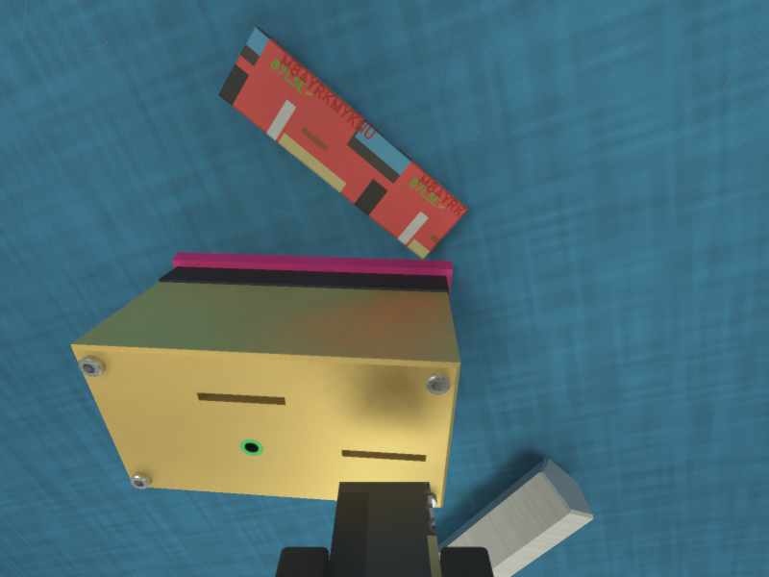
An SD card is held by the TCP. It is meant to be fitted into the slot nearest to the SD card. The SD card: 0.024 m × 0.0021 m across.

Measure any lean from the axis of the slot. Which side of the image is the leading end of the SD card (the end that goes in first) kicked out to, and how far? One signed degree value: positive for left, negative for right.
4°

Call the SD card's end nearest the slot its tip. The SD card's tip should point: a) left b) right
b

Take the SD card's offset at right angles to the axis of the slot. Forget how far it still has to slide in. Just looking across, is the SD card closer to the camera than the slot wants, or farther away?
closer

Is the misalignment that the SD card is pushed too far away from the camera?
No

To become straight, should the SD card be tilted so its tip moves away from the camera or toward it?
It should be tilted so its tip moves toward the camera.

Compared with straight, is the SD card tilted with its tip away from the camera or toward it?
It's tilted with its tip away from the camera.

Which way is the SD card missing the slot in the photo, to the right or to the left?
It's missing it to the right.

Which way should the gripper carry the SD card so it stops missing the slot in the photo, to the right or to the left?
It should carry it to the left.

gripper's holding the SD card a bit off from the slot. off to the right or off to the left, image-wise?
to the right
